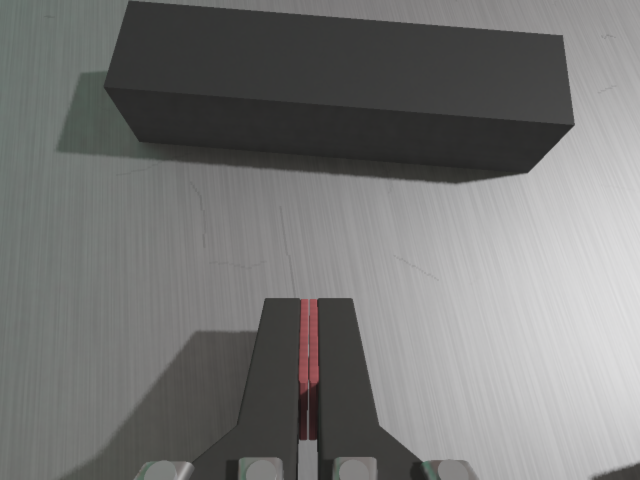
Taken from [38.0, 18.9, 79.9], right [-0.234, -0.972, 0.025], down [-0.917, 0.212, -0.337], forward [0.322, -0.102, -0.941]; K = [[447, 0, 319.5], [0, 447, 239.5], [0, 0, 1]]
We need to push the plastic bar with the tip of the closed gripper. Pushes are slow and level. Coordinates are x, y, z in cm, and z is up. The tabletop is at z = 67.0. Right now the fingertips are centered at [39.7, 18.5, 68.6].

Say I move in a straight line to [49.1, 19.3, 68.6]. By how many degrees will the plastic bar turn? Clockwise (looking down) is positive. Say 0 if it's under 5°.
29
